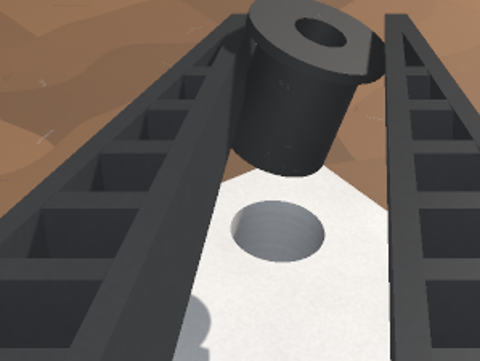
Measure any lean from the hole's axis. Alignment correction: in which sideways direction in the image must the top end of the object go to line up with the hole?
Left

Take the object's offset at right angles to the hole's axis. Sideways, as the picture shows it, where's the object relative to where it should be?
Too far left

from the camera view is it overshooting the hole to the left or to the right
to the left

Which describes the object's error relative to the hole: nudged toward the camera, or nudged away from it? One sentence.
It's nudged toward the camera.

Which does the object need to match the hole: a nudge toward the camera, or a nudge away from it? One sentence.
It needs a nudge away from the camera.
